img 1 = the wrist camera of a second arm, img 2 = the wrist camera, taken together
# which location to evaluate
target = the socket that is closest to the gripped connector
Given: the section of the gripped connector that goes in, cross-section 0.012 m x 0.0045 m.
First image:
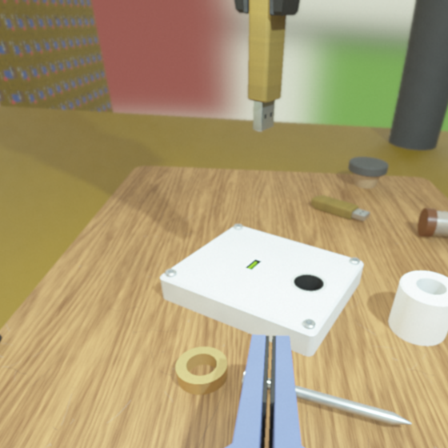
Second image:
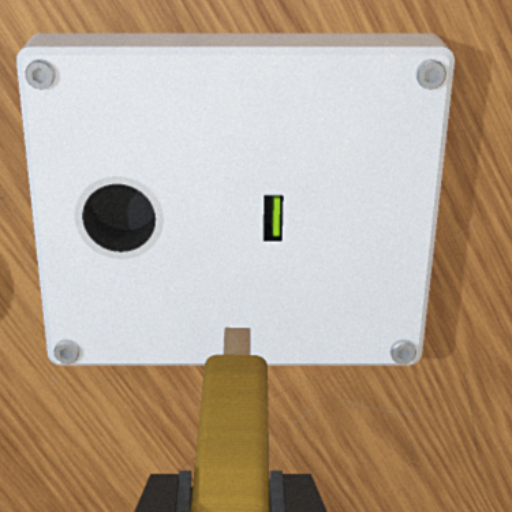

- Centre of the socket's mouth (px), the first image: (253, 264)
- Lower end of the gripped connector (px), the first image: (263, 128)
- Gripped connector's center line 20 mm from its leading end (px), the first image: (265, 78)
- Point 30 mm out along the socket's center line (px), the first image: (254, 219)
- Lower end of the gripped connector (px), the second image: (237, 358)
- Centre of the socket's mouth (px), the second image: (273, 218)
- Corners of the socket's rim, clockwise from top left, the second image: (263, 194), (283, 194), (282, 241), (262, 241)
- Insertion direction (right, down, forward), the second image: [0.00, -0.49, 0.87]
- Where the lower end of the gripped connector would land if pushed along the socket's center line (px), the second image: (235, 186)
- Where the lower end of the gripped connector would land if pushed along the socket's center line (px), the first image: (259, 275)

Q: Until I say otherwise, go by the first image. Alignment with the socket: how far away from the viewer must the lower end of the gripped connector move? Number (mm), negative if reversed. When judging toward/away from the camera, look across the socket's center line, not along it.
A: 12

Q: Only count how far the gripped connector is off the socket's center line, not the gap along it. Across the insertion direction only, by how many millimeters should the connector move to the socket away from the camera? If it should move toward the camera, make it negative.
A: +12 mm

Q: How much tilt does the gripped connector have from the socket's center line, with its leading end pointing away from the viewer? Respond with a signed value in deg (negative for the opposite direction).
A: 1

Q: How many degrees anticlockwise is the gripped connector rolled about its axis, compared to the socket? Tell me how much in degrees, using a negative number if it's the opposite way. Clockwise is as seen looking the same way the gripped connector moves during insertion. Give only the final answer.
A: 0

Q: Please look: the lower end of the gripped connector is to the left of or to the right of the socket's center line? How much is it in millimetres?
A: 4 mm right

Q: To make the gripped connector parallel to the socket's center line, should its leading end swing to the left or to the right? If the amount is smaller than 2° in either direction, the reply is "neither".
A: neither
